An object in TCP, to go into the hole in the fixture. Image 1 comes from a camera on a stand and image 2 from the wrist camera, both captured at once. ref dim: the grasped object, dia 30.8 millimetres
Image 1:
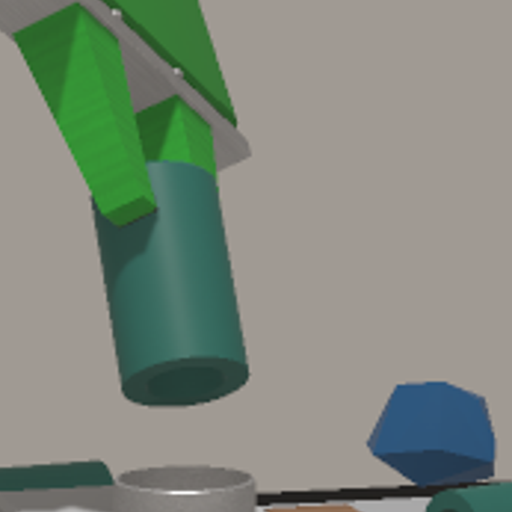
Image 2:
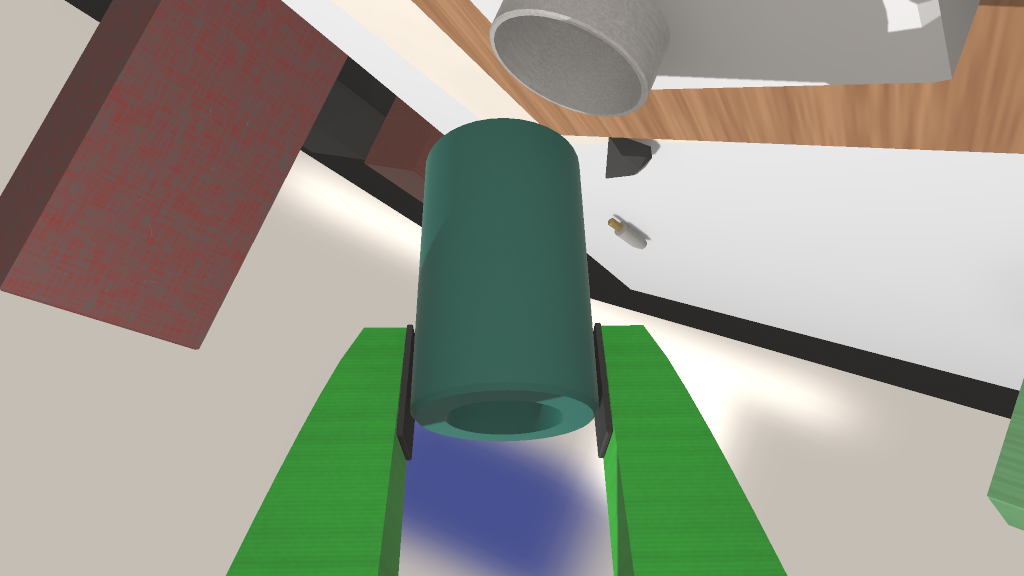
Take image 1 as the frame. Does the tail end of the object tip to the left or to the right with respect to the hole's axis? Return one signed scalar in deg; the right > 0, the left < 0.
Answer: -7
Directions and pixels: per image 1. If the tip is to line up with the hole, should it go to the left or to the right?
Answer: Left
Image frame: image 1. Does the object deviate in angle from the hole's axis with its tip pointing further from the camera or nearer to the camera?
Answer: Nearer
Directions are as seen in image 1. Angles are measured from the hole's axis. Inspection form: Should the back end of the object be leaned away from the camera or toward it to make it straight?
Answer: The back end should be leaned 30° toward the camera.
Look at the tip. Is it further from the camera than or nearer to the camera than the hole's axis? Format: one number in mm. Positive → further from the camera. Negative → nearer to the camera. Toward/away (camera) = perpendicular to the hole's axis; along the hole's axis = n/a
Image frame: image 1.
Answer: -4
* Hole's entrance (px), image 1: (184, 478)
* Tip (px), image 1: (185, 382)
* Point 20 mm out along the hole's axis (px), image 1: (182, 396)
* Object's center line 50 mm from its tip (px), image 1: (153, 191)
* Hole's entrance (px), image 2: (566, 69)
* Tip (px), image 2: (502, 172)
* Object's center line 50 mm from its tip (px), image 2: (504, 414)
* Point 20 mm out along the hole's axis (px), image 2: (527, 156)
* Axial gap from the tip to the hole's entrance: 24 mm
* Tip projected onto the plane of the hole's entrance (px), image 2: (549, 70)
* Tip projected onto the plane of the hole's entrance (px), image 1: (188, 481)
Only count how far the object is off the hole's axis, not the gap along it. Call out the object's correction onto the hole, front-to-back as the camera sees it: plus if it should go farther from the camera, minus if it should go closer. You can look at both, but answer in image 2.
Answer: -3 mm
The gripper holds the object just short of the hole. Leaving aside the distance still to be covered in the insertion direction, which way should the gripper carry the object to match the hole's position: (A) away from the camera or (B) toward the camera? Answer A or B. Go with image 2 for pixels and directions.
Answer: B
